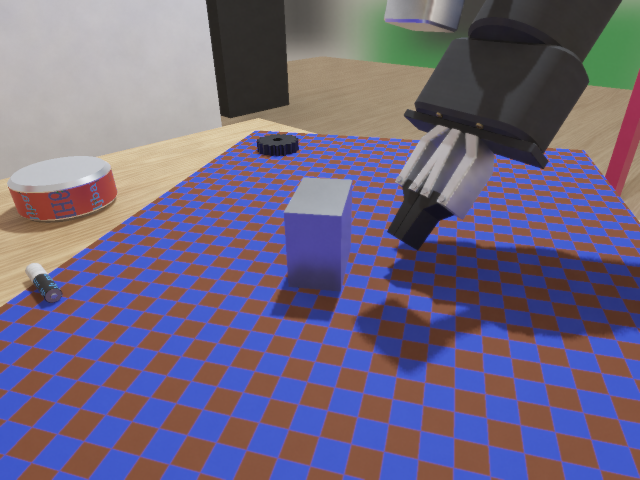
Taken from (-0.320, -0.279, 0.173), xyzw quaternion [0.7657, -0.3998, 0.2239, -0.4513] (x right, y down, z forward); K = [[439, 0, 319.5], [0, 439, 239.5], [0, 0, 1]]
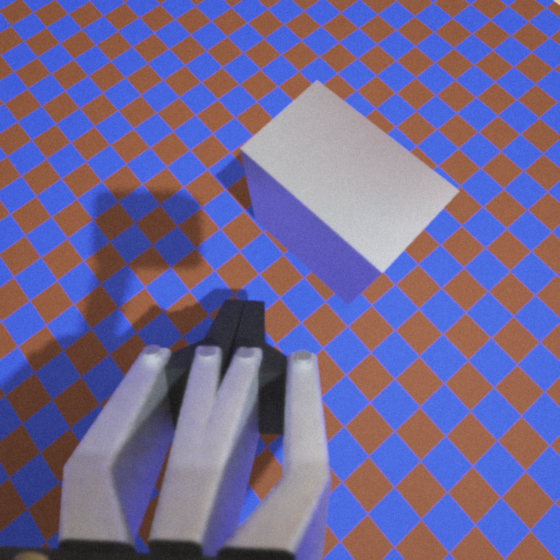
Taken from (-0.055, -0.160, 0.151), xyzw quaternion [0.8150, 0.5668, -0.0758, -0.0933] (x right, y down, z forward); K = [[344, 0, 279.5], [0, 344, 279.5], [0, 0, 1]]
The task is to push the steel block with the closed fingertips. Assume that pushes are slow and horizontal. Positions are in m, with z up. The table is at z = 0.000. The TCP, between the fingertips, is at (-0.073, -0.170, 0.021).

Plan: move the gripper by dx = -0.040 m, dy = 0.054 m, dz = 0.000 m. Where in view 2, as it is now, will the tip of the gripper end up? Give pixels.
(337, 189)

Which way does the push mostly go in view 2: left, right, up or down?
up

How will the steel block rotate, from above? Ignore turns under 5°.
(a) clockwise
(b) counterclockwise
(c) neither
a
